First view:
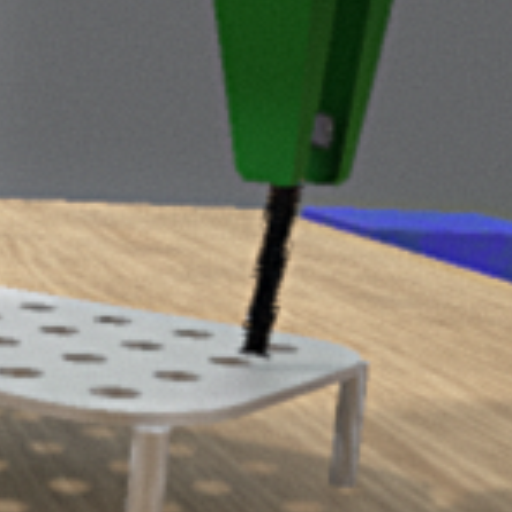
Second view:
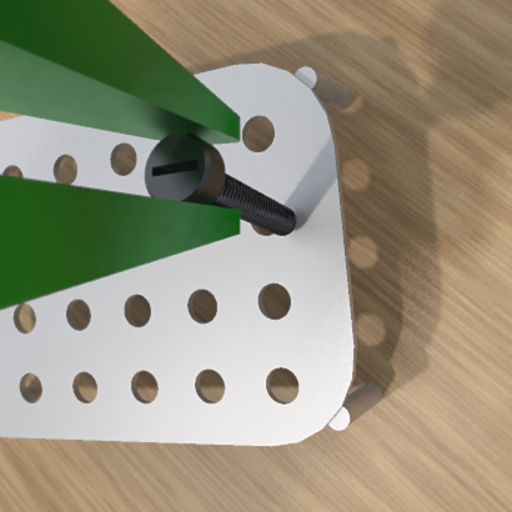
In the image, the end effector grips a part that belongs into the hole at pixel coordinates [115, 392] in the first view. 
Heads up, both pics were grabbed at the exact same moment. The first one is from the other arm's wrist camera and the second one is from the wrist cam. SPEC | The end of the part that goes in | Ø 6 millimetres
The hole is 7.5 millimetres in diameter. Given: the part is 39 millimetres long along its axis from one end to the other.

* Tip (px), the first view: [253, 355]
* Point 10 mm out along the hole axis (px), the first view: [120, 322]
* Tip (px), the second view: [283, 221]
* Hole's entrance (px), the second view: [282, 385]
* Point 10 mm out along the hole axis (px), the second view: [259, 396]
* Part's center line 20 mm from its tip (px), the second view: [236, 198]
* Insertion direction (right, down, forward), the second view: [0.43, -0.03, 0.90]
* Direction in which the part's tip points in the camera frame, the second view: [0.42, 0.16, 0.90]
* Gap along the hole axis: 1.9 mm
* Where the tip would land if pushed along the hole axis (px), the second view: [287, 222]
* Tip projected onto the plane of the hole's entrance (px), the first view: [252, 367]

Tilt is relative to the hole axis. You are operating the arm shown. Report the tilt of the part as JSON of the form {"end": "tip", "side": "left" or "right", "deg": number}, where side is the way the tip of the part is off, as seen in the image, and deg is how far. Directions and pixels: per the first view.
{"end": "tip", "side": "left", "deg": 7}

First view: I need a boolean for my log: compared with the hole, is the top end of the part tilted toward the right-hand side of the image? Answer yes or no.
yes

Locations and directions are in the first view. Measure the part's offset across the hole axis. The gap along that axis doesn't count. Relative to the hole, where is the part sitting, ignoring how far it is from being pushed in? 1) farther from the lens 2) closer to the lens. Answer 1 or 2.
1

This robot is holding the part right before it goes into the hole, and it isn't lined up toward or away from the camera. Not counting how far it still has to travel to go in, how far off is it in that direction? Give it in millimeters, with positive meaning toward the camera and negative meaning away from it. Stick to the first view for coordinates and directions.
-26.0 mm

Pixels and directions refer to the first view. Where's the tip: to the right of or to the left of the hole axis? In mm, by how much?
Right, 20.0 mm

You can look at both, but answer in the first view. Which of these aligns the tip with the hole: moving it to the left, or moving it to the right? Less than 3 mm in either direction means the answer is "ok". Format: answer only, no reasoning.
Left

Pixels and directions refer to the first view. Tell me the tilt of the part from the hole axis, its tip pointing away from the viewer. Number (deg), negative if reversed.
-8

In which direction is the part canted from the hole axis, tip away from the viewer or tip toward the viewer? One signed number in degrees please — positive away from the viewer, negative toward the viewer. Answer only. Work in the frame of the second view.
3

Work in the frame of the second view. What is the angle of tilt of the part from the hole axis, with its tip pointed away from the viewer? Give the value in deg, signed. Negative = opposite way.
3
